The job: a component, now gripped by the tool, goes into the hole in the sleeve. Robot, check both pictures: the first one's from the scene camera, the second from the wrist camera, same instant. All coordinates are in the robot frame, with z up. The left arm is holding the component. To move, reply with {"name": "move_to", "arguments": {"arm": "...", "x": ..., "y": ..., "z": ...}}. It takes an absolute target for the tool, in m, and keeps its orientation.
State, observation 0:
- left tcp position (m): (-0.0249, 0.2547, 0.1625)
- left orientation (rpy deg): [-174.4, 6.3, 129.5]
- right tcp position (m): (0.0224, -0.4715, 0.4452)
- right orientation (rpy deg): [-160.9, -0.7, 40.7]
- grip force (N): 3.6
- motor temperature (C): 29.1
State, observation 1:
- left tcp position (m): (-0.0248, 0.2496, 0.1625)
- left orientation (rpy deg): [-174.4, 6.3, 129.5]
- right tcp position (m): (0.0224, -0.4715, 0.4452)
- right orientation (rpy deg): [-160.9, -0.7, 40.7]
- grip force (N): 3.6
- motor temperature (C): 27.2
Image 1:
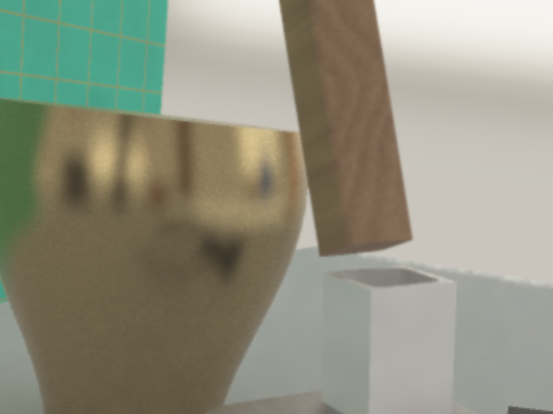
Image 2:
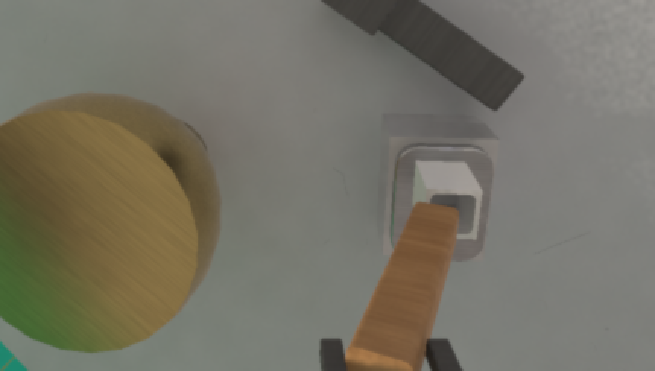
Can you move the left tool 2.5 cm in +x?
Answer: {"name": "move_to", "arguments": {"arm": "left", "x": 0.0002, "y": 0.2496, "z": 0.1625}}

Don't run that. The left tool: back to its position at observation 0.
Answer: {"name": "move_to", "arguments": {"arm": "left", "x": -0.0249, "y": 0.2547, "z": 0.1625}}

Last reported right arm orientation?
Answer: [-160.9, -0.7, 40.7]
